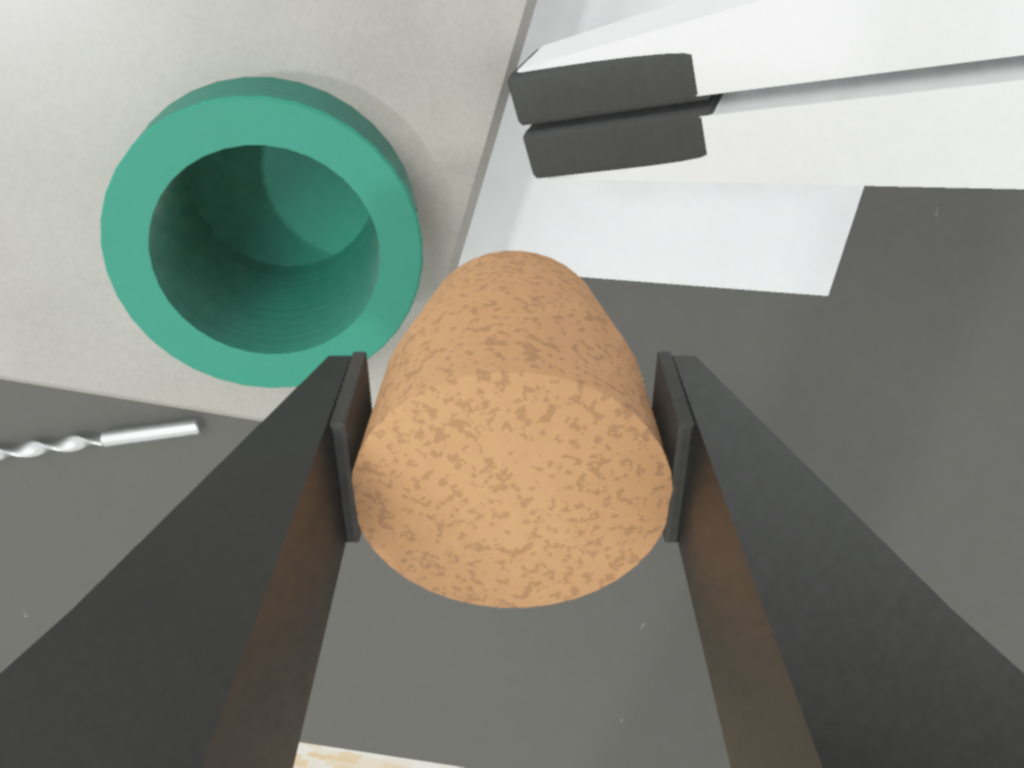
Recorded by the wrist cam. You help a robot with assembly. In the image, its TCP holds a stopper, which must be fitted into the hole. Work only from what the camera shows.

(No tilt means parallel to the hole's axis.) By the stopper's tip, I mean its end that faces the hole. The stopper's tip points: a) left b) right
b

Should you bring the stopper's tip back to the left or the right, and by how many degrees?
The left, 9°

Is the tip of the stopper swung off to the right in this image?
Yes.

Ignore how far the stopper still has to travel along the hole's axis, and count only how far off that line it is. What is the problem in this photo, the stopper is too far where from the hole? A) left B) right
B

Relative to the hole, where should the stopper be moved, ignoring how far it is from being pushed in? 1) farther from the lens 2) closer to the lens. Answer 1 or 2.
2

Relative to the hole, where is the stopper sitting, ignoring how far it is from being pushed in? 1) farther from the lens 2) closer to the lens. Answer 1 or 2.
1

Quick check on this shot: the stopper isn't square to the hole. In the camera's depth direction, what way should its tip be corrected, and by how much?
Away from the camera, 5°

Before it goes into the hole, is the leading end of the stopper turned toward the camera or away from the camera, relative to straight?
toward
